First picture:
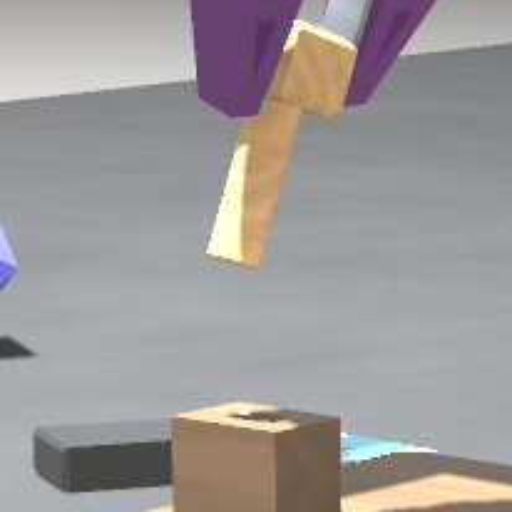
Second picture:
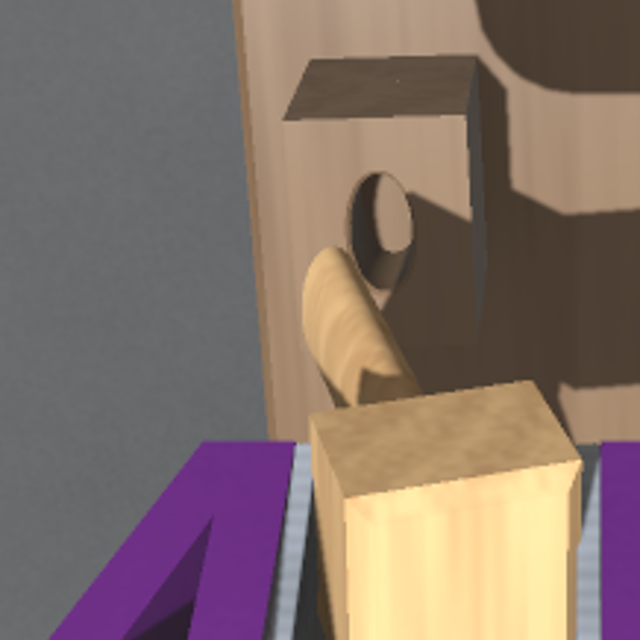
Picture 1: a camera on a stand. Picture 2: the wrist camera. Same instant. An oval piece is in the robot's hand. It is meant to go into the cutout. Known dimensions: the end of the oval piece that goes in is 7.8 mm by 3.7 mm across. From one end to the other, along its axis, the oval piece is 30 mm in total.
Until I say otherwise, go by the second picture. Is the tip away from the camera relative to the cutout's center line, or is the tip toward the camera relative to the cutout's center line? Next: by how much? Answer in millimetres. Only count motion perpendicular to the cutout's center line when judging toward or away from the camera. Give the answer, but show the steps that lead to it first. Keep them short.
The second picture: tip at (331, 305), cutout at (381, 234)
The first picture: tip at (231, 263), cutout at (256, 416)
Let g be the gap along the axis, d the offset away from the second picture's camera, and s the offset to the right in the second picture
s ≈ -1.8 mm
In the second picture it looks 4.6 mm out along the axis: 0.37 g + 0.93 d + 0.02 s = 4.6
In the first picture it looks 18.8 mm out along the axis: 0.98 g - 0.16 d + 0.1 s = 18.8
Solving: g = 19.0 mm, d = -2.6 mm
Answer: toward, 2.6 mm
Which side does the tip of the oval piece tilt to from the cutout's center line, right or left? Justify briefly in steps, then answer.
Tip at (331, 305)
30 mm back along its center line: (470, 591)
If it were straight, that would be at (253, 568)
The difference has a component of 216.7 px right
At about 22.32 px/mm, that's 216.7 / 22.32 = 9.7 mm
Its back end leans asin(9.7 / 30) = 19° that way, so its tip points left
Answer: left
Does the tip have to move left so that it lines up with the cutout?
no
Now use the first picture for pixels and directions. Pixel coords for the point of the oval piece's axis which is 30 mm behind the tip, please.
(297, 28)
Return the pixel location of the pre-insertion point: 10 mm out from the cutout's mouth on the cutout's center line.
(255, 336)
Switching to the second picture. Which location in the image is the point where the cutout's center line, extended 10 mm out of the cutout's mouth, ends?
(366, 291)
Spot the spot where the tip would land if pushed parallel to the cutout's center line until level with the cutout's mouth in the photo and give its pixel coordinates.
(364, 194)
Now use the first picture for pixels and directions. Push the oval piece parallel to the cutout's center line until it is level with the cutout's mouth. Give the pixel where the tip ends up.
(233, 414)
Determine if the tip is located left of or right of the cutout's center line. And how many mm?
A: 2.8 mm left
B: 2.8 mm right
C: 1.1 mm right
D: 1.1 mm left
A
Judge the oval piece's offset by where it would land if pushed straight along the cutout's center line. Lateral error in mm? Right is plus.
-2.8 mm
